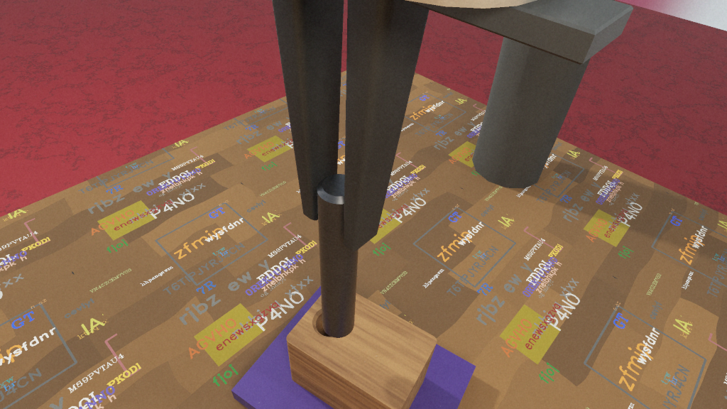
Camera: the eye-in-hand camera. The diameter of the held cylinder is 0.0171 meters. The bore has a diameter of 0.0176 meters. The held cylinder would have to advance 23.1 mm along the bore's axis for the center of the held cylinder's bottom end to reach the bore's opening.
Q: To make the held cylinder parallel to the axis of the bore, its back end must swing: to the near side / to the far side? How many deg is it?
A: 0°
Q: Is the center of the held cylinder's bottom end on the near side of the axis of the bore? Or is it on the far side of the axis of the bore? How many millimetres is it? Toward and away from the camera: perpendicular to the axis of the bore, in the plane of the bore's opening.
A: 16.0 mm to the near side
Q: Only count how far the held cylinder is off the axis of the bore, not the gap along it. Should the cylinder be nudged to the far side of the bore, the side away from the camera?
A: Yes
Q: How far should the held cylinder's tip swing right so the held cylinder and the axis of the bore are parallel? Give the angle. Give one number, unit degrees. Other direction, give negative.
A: -1
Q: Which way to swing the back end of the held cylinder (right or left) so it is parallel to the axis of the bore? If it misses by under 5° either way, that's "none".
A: none
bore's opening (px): (330, 321)
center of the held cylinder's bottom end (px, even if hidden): (338, 325)
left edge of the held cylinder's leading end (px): (326, 325)
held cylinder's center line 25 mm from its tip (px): (338, 298)
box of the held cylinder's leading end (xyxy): [326, 314, 350, 336]
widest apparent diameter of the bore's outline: 29 px
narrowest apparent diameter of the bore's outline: 26 px
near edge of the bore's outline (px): (330, 335)
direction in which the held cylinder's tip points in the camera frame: [-0.05, 0.73, 0.68]
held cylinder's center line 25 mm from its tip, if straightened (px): (339, 298)
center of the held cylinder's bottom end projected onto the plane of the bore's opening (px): (337, 346)
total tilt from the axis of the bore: 1°
